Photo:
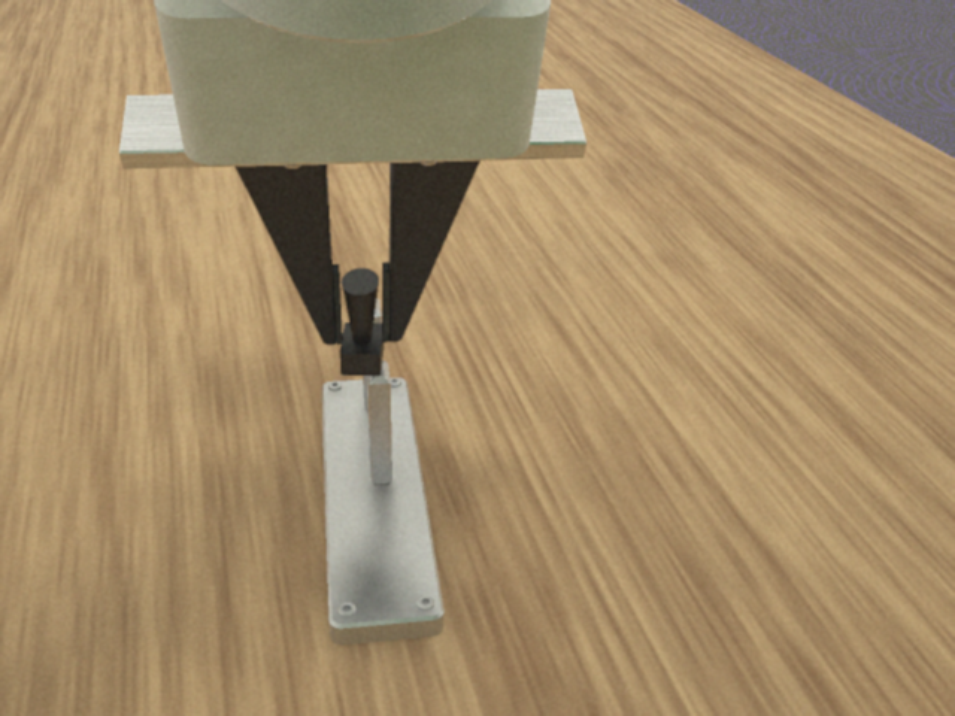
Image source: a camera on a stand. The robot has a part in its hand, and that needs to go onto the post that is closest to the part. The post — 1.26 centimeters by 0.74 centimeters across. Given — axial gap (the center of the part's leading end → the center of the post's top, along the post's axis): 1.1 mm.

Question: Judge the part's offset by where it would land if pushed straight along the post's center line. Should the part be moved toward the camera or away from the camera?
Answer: toward the camera
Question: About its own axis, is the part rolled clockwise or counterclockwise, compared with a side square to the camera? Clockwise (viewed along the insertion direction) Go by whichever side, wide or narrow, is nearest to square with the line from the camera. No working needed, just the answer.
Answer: clockwise
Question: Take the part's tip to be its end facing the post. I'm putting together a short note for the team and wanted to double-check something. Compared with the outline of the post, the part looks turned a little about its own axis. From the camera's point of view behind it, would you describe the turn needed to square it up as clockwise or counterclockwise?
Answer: Counterclockwise
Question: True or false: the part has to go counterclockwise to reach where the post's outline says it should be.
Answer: True.
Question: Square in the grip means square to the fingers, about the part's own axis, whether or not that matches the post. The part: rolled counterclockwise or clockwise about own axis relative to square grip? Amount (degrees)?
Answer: clockwise, 7 degrees
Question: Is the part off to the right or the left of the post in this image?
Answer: The left
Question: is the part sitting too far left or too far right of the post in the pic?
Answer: too far left
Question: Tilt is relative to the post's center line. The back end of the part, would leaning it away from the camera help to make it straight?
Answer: Yes
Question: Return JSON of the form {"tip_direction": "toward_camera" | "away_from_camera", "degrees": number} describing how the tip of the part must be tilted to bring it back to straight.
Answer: {"tip_direction": "toward_camera", "degrees": 3}
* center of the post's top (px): [378, 368]
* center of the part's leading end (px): [362, 359]
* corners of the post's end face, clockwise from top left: [368, 360], [385, 359], [387, 377], [370, 378]
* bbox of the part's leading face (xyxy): [340, 343, 384, 377]
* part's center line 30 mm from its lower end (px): [360, 283]
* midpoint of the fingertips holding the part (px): [362, 339]
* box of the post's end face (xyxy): [368, 359, 387, 378]
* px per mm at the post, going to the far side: 1.6
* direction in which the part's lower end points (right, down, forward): [-0.04, 0.81, 0.58]
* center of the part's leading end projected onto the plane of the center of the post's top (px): [363, 362]
